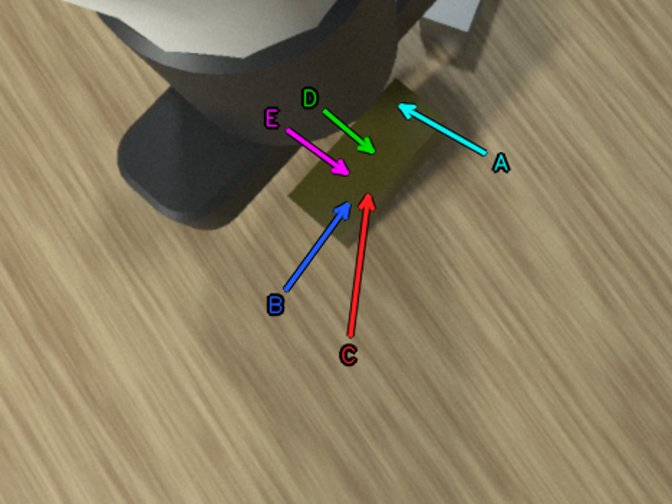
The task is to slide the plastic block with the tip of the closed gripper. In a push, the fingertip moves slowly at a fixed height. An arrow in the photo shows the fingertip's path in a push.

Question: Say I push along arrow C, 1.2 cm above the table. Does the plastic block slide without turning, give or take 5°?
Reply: No.
